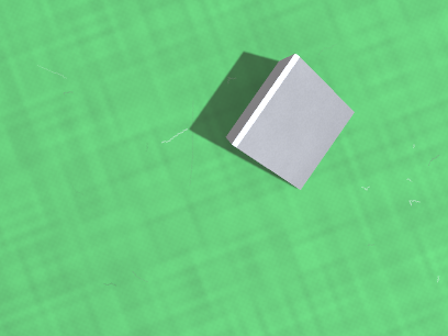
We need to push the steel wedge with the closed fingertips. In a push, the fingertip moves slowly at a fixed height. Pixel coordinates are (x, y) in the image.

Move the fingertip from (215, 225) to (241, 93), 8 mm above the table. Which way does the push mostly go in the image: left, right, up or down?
up

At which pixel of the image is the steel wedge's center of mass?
(283, 118)

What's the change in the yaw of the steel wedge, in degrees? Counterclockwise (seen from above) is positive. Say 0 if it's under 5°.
-51
